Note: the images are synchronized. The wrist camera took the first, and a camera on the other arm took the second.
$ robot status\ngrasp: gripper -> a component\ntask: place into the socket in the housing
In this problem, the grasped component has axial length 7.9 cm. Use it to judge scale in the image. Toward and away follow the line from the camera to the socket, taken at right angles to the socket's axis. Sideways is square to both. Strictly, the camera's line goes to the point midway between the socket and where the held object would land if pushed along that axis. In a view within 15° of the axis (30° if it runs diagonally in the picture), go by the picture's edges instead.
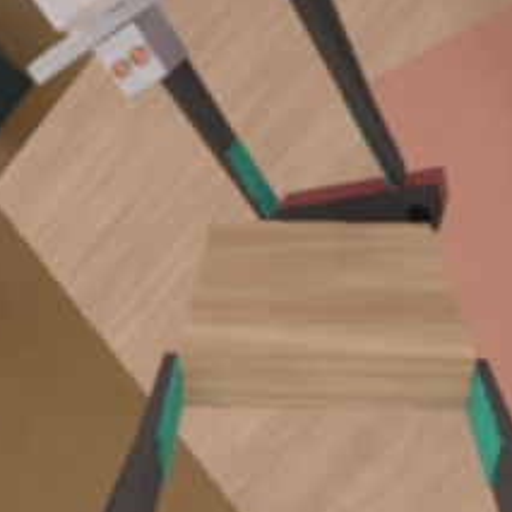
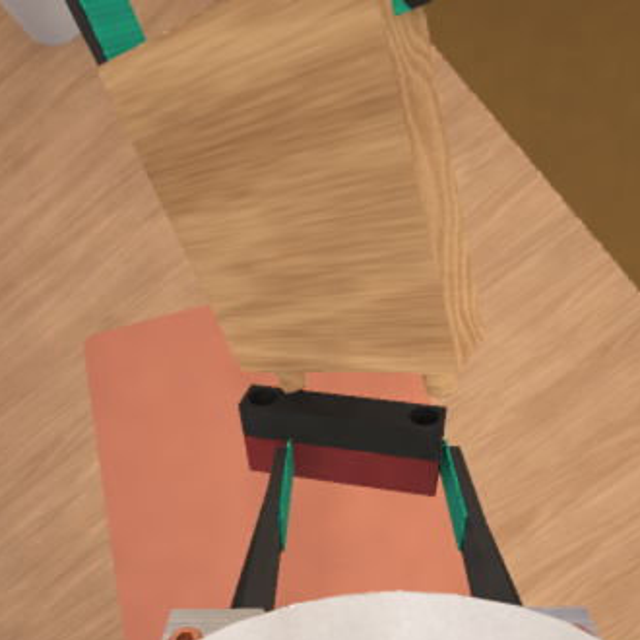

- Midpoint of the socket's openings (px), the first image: (348, 226)
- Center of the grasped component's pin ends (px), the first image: (318, 232)
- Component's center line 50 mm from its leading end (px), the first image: (322, 315)
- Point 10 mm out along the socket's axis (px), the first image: (340, 241)
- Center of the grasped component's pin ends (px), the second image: (362, 388)
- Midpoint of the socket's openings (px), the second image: (341, 406)
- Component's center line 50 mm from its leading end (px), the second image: (291, 179)
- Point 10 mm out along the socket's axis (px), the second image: (340, 374)
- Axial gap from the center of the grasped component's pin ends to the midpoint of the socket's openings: 9 mm
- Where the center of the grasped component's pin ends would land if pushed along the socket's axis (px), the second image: (362, 416)
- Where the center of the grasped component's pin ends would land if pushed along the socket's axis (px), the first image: (326, 220)
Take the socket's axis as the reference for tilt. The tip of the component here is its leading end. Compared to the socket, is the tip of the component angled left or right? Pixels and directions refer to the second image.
Right.
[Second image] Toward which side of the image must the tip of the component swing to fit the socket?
Left
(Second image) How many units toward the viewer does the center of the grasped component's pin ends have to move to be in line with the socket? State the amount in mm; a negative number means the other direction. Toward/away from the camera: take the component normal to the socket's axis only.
-5
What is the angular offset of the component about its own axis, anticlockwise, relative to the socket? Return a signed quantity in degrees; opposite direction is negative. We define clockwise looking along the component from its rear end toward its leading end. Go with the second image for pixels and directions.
-17.5
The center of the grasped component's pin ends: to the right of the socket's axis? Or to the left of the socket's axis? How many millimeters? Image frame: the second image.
Right, 6 mm
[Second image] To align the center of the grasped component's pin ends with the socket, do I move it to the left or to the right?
Left
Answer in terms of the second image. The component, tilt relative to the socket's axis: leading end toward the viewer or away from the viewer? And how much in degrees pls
Toward, 4.5 degrees
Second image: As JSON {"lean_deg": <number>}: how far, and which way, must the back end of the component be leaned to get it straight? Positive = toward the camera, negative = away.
{"lean_deg": 4.5}
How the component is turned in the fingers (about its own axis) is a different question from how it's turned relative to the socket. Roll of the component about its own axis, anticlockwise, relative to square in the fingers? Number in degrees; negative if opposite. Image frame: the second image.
0.0
